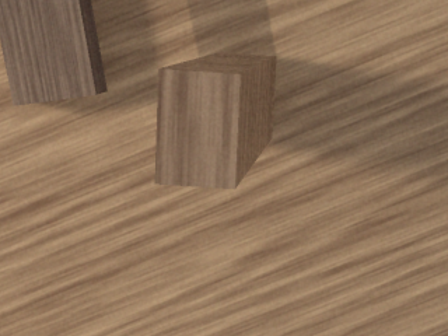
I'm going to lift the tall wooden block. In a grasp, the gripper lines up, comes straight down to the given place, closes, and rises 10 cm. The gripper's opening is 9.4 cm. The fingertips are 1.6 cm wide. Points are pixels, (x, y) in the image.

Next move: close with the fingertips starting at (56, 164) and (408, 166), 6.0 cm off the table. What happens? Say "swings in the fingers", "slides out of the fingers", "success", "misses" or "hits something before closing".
success
